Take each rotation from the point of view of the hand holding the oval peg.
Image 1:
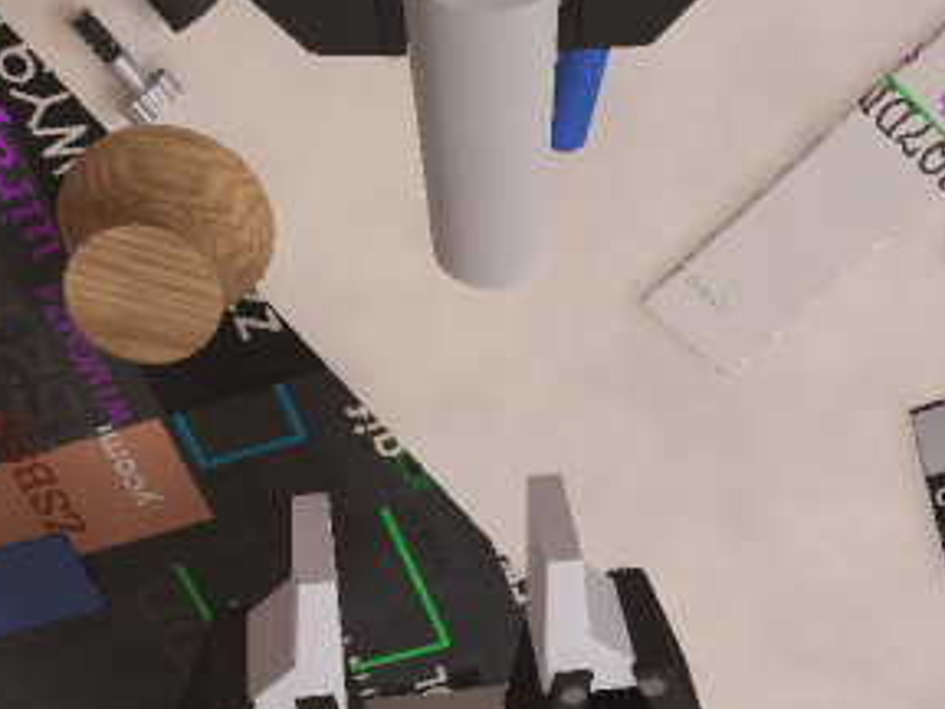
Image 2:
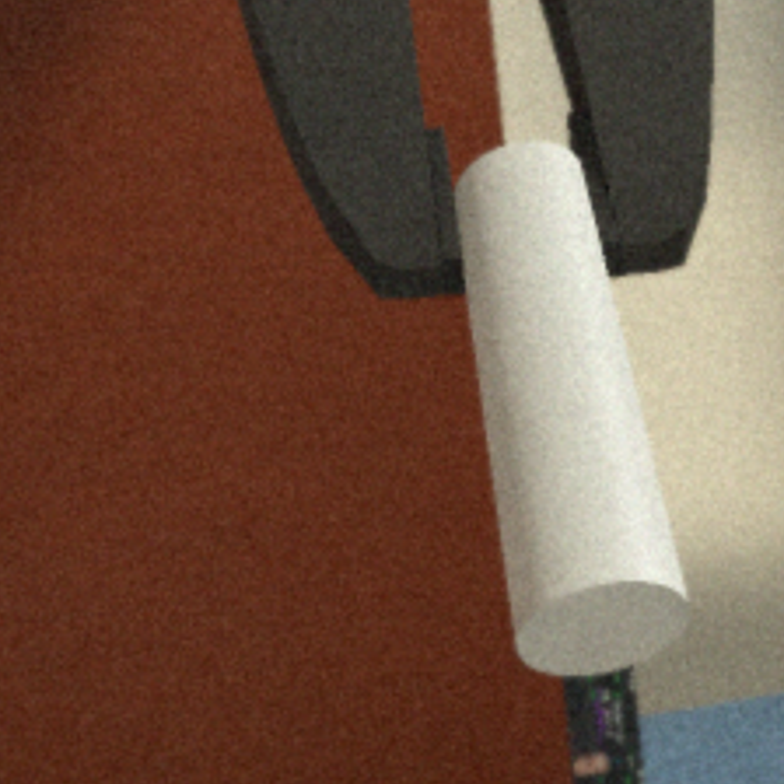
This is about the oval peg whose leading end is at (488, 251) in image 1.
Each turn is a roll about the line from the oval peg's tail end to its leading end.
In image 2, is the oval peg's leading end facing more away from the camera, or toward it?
Toward

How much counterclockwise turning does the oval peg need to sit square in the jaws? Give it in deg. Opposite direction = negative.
14

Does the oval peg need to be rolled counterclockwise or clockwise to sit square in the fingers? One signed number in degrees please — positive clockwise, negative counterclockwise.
-14
